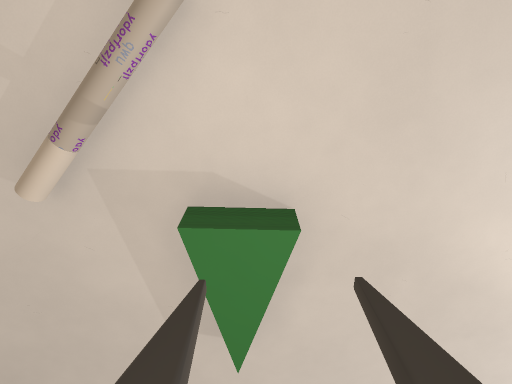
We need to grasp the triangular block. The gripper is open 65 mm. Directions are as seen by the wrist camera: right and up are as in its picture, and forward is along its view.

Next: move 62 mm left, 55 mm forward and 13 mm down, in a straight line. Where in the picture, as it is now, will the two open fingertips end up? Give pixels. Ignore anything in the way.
(123, 277) and (226, 275)

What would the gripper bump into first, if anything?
The triangular block

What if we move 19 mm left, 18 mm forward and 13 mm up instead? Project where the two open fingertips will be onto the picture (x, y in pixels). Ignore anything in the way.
(174, 248) and (303, 245)
